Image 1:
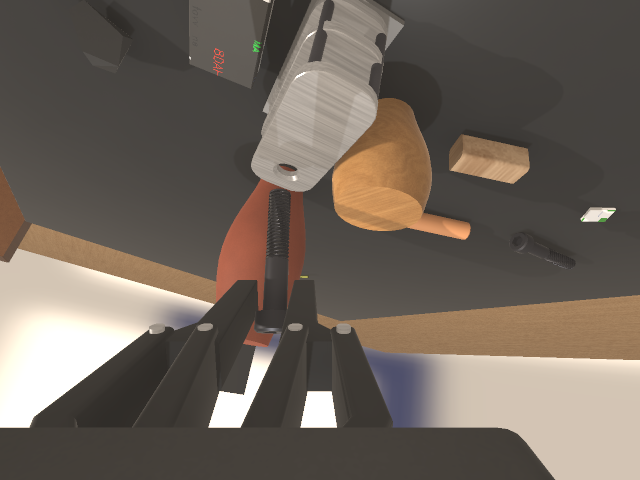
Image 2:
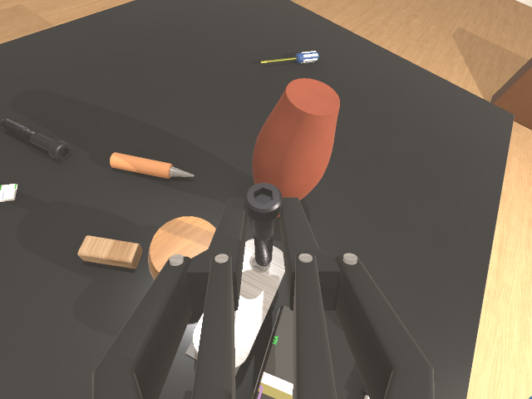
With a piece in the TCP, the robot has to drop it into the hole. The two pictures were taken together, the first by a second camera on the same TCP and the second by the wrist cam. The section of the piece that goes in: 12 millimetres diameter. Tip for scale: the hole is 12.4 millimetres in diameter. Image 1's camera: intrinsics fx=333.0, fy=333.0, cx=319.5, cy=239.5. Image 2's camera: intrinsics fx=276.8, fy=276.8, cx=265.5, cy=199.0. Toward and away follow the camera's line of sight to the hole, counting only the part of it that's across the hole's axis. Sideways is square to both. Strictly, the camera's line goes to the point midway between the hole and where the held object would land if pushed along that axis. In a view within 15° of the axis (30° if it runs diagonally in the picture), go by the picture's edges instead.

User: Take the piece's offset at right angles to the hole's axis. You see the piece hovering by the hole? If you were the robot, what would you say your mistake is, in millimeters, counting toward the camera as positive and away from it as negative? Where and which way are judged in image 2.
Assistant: +3 mm

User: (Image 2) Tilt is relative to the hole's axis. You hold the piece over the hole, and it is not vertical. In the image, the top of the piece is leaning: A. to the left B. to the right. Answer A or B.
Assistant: A
